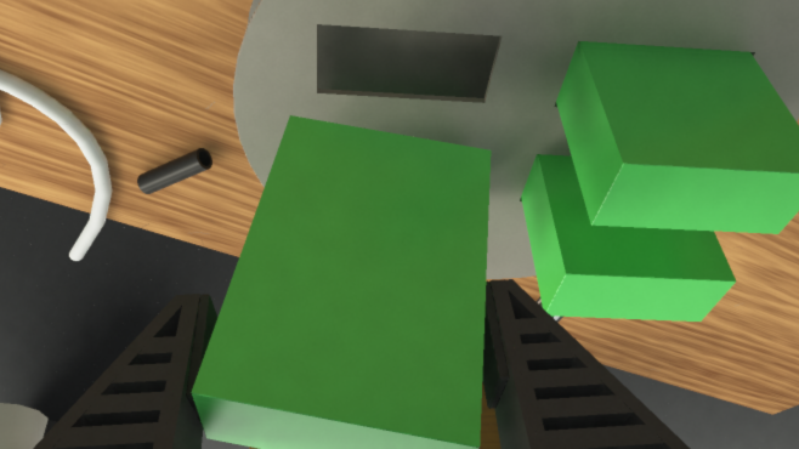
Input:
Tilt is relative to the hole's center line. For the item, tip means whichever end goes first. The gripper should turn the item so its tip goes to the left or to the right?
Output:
So the tip goes to the left.
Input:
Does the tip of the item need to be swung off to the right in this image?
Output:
No.
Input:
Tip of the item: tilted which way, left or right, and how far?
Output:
8° to the right
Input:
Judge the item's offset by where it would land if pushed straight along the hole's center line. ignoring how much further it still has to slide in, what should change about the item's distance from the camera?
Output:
make it closer
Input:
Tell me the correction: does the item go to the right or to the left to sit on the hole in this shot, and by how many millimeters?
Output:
To the right, 5.8 millimeters
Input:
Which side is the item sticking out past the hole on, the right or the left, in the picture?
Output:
left
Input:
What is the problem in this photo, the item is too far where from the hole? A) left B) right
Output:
A
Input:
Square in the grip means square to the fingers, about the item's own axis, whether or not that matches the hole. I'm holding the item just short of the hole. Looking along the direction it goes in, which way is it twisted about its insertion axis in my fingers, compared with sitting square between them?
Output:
Clockwise
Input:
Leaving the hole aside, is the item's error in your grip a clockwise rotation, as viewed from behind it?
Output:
Yes
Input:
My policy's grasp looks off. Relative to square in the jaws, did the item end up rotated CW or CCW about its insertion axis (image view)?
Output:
CW
